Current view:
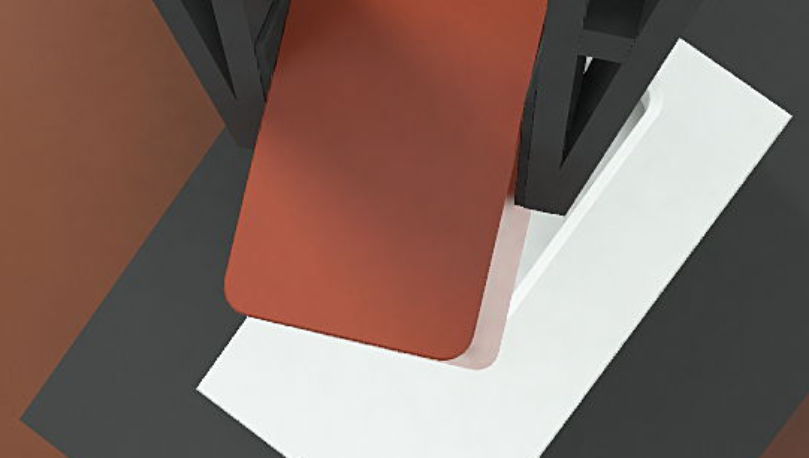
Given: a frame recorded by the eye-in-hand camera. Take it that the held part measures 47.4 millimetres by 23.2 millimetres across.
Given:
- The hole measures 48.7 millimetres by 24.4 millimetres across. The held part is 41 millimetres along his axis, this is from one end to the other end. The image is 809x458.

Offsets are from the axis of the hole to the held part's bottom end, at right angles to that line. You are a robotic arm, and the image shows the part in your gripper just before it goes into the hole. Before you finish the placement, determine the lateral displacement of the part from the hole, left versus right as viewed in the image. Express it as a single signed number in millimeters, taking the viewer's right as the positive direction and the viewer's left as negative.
-5.8 mm
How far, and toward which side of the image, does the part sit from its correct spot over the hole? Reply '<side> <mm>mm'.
left 5.8mm
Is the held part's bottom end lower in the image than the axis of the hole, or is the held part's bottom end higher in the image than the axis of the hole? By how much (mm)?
6.7 mm lower
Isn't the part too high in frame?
No
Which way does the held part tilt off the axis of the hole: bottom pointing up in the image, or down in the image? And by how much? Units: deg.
2° down
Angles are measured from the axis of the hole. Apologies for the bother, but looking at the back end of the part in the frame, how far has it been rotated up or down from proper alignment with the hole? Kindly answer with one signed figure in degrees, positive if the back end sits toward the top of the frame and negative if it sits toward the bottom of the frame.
+2°
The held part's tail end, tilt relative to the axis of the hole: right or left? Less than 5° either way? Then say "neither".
neither
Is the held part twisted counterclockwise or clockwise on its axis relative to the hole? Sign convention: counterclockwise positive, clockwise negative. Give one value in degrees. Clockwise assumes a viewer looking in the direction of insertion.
23
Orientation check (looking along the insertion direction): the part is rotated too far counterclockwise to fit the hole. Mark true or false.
True
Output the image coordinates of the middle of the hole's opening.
(508, 171)
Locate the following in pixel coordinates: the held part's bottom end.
(446, 169)
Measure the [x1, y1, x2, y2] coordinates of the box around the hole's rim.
[362, 5, 659, 336]
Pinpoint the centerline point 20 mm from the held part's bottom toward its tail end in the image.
(427, 132)
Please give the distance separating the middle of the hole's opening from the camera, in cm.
18.9 cm
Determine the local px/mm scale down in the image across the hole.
6.1
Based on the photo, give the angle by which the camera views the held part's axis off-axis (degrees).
13
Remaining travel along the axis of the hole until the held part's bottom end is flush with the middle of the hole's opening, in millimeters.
Can't tell exactly from nearly end-on: roughly 37 to 57 mm. A side view would help.
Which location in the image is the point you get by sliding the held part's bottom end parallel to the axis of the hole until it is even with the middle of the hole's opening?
(473, 212)
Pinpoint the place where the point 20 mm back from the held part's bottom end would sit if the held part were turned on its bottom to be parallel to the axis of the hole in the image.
(427, 139)
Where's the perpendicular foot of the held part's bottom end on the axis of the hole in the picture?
(492, 114)
